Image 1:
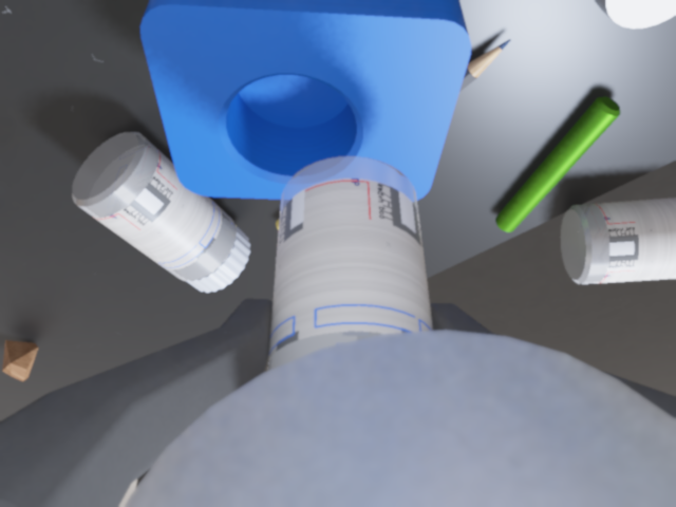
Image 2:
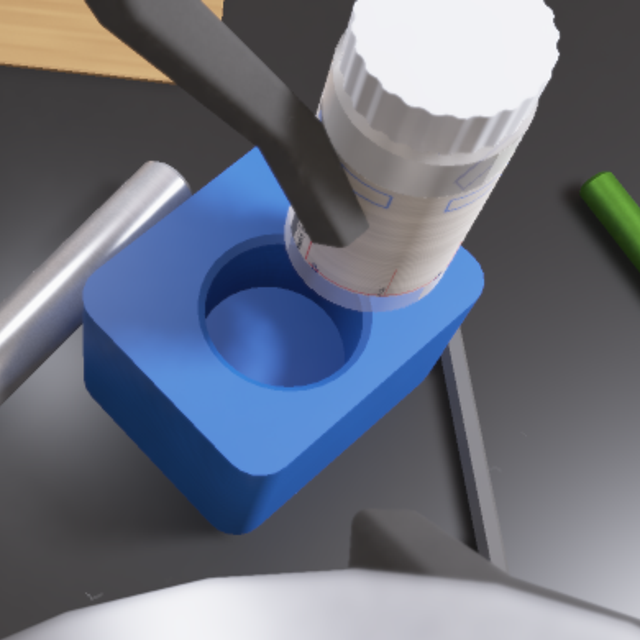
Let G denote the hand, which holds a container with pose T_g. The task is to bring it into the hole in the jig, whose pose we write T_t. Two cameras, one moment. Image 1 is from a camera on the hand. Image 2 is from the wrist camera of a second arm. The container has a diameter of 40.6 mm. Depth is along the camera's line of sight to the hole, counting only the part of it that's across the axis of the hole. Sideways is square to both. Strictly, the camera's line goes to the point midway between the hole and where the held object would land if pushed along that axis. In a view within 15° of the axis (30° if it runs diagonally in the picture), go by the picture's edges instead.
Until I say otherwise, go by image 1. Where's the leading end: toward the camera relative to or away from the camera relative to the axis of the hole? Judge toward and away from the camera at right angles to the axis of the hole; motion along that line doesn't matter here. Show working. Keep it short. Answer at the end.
Image 1: leading end at (348, 200), hole at (291, 134)
Image 2: leading end at (365, 241), hole at (285, 310)
Let g be the gap along the axis, d the offset away from image 1's camera, and s the offset to the right in image 1
s ≈ 18.1 mm
In image 1 it looks 17.9 mm out along the axis: 0.67 g + 0.74 d - 0.06 s = 17.9
In image 2 it looks 22.2 mm out along the axis: 0.46 g - 0.42 d + 0.79 s = 22.2
Solving: g = 22.2 mm, d = 5.5 mm
Answer: Away
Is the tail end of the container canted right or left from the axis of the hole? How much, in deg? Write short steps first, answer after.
Leading end at (348, 200)
30 mm back along its center line: (350, 284)
If it were straight, that would be at (350, 284)
The difference has a component of 0.0 px right
At about 3.71 px/mm, that's 0.0 / 3.71 = 0.0 mm
Its tail end leans asin(0.0 / 30) = 0° that way
Answer: 0°
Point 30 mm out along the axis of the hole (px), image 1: (286, 206)
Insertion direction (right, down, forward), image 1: [0.00, -0.81, 0.58]
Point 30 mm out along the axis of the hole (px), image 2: (303, 255)
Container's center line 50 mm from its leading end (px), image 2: (415, 124)
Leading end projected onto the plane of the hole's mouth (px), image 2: (347, 282)
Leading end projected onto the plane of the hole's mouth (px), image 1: (347, 149)
